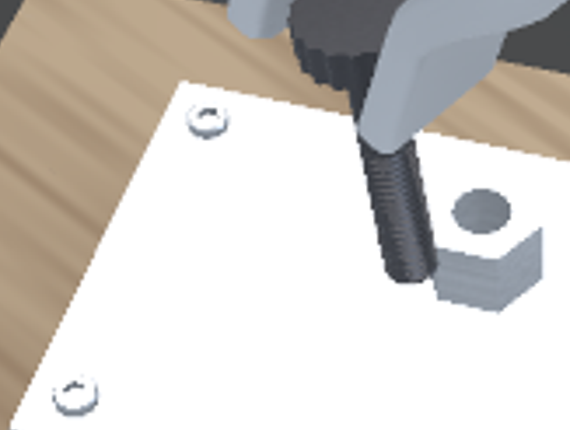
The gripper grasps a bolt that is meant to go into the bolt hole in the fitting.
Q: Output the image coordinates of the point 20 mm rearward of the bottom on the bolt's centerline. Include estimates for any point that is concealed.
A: [384, 130]
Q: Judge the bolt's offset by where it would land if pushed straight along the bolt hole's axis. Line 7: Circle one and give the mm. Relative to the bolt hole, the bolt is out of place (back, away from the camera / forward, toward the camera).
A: Forward, toward the camera, 8 mm
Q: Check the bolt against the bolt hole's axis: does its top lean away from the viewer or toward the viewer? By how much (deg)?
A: away, 5 degrees
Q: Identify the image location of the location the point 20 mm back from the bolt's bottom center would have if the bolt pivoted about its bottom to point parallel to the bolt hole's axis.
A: [405, 141]
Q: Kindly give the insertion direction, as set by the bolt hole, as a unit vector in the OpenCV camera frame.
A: [0.04, 0.72, 0.69]
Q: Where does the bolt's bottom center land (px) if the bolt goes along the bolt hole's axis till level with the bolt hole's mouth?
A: [411, 269]
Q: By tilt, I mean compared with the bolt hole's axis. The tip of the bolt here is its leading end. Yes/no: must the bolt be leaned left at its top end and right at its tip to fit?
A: no
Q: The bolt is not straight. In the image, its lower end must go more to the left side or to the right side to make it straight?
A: left
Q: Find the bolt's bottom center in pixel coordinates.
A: [411, 266]
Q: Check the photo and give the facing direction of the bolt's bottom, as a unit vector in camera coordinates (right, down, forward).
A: [0.14, 0.77, 0.62]
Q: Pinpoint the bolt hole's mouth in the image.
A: [481, 211]
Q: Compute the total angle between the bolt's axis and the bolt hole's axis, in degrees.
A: 8 degrees
